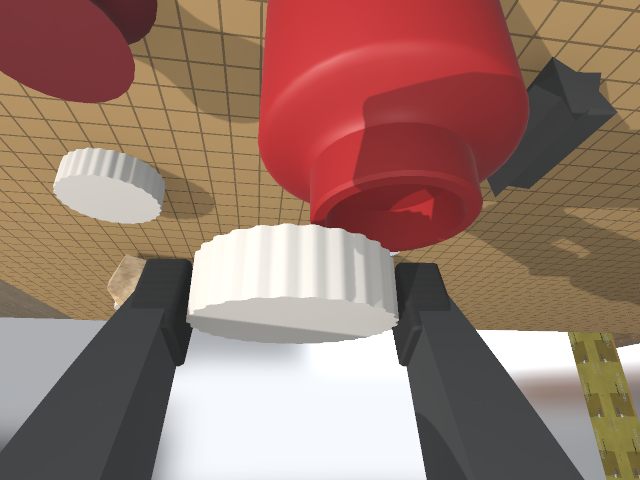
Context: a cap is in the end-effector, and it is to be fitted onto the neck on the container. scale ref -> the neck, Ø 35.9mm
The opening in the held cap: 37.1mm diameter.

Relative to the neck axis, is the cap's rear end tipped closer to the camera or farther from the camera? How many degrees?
0 degrees

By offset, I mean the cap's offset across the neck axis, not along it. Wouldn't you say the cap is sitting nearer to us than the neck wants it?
No

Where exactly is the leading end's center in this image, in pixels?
x=295, y=267

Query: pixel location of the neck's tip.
x=393, y=221

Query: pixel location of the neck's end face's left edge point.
x=313, y=224

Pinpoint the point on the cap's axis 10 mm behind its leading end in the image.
x=294, y=312

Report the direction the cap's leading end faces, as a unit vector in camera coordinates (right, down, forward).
[-0.01, -0.91, 0.41]

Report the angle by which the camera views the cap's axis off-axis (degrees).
69 degrees

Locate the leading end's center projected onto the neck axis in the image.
x=397, y=255

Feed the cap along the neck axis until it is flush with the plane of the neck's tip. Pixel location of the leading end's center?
x=295, y=235

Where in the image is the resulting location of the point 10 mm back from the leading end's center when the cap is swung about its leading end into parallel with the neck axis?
x=294, y=312

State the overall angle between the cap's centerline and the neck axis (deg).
0 degrees
